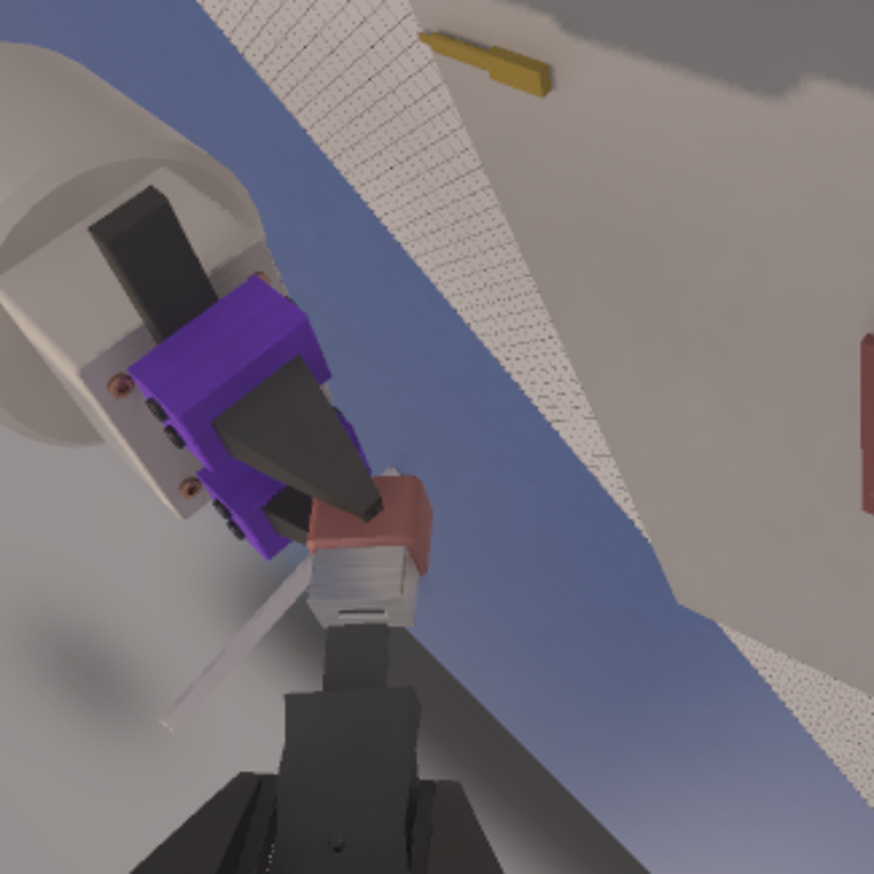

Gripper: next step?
Swing the grasped part's rear end 3° left, pivoting on its tip. Move the grasped part 53.4 mm farther from the camera. Then guide it straight in.
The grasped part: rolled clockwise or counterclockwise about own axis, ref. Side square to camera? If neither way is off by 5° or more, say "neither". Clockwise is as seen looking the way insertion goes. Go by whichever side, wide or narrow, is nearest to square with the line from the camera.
Counterclockwise
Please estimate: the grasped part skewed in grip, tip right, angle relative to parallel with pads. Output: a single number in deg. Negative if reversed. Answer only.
-2
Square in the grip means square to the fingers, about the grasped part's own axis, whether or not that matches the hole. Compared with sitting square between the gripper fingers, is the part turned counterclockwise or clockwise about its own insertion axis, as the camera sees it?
Counterclockwise
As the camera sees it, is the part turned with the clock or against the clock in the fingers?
against
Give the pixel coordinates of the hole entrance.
(361, 613)
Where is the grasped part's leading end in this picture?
(358, 625)
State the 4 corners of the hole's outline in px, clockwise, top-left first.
(337, 611), (382, 610), (385, 615), (340, 616)
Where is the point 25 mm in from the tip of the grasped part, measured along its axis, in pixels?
(345, 853)
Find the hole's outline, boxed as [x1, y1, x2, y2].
[337, 610, 385, 616]
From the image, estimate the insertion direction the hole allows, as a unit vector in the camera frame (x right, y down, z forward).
[0.06, -0.83, 0.55]
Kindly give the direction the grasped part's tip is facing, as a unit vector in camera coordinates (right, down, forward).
[0.00, -0.83, 0.56]
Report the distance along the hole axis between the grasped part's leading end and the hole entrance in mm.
27.7 mm
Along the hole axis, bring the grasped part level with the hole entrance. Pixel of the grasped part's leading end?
(382, 428)
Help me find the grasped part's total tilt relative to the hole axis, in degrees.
3°
